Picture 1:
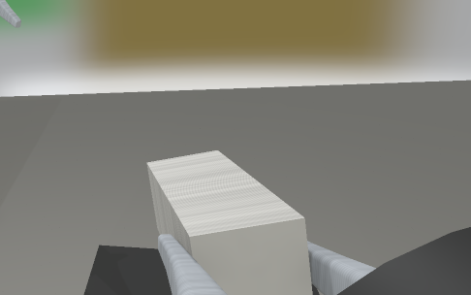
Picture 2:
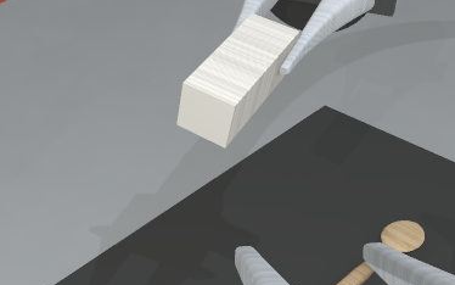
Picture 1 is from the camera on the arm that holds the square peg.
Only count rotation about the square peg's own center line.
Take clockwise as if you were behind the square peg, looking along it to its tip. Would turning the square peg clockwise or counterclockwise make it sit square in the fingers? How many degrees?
clockwise, 9.6°
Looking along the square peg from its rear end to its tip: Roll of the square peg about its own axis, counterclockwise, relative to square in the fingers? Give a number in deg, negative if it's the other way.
9.6
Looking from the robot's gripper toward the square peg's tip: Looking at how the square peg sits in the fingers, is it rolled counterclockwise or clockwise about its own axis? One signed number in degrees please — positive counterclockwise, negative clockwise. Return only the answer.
9.6
